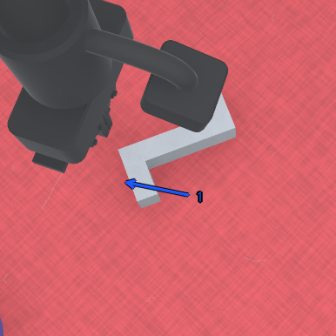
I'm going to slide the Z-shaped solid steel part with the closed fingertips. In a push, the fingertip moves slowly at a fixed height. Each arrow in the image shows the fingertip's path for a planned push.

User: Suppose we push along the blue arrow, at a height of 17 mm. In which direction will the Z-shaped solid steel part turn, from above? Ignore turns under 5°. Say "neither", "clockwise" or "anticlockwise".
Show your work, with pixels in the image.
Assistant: The push goes from [187, 194] to [126, 182].
In the image, it goes mostly left.
The center of mass is at [178, 143].
The push's line passes below the center of mass.
Pushing left, below the center of mass, turns it clockwise.
Answer: clockwise
